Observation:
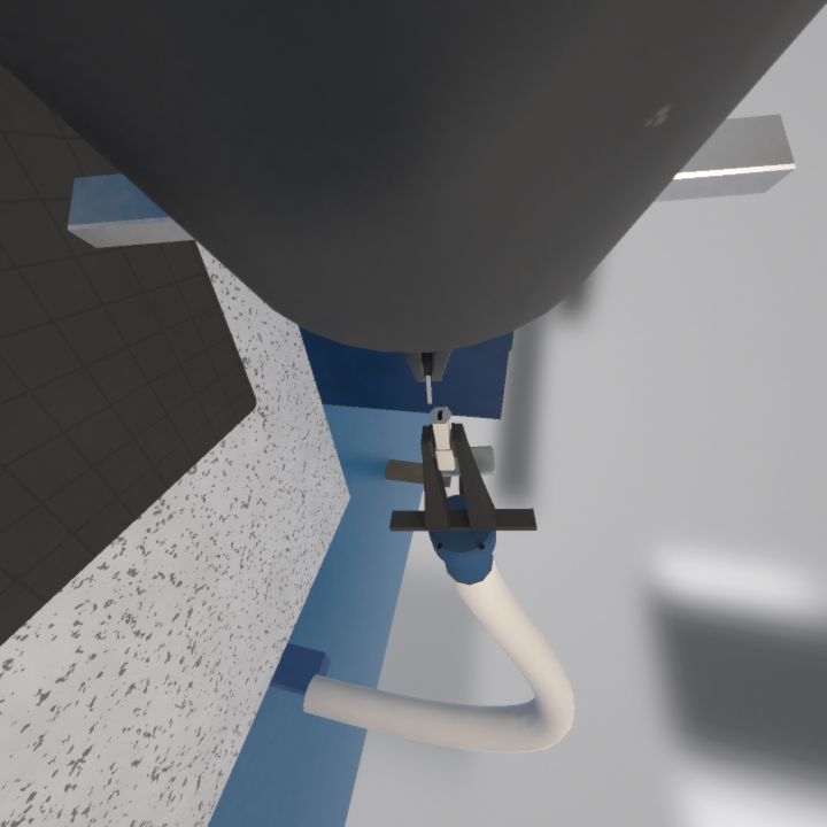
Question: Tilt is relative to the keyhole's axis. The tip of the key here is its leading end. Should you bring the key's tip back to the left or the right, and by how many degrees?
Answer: The right, 5°

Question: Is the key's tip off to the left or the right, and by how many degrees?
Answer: The left, 5°

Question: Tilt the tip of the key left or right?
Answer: Right

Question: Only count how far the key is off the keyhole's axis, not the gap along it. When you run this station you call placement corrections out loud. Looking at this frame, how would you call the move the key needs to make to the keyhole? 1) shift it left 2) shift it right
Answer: 2

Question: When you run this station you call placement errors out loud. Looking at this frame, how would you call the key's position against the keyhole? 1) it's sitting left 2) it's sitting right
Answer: 1
